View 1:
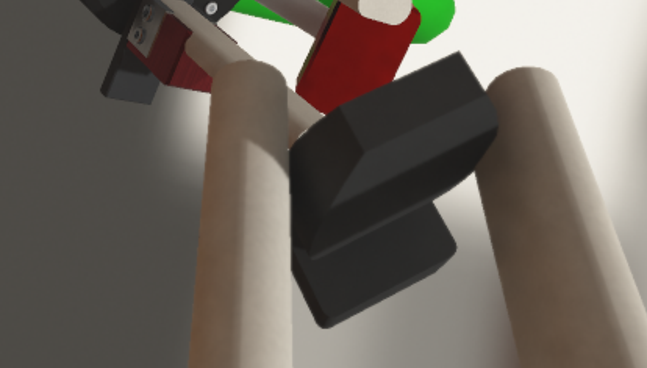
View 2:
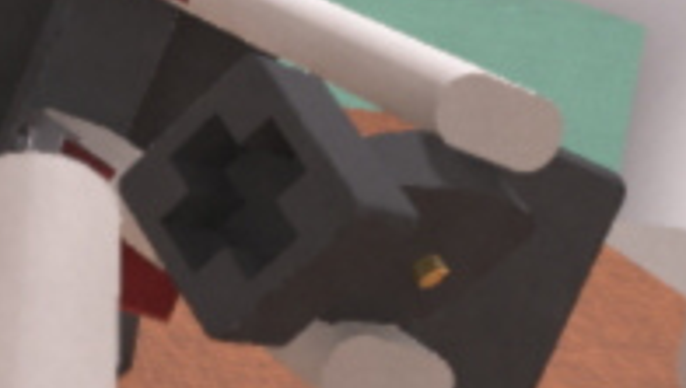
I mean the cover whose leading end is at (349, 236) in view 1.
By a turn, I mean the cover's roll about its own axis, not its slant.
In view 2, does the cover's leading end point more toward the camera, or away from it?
Toward
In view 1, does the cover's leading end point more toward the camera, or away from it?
Away
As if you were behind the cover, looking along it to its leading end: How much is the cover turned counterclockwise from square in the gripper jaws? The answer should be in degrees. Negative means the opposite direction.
27
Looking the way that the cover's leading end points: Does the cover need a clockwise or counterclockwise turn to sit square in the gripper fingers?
Clockwise
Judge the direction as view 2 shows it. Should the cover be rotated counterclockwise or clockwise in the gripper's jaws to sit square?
Counterclockwise
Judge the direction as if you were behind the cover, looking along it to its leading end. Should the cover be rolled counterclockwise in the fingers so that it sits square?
No
